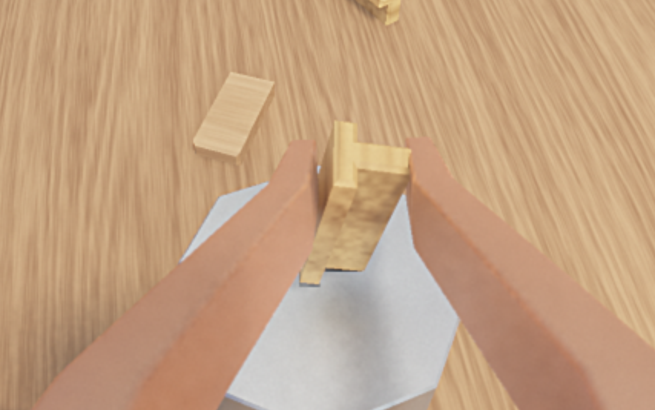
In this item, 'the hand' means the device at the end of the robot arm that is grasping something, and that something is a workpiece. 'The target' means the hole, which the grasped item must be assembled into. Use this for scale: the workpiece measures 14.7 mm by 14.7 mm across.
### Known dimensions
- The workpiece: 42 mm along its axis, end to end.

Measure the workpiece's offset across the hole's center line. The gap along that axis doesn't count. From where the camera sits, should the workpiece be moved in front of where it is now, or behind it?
behind

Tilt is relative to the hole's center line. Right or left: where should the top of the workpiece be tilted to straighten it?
left

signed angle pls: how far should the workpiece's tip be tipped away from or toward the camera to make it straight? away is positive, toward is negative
-3°
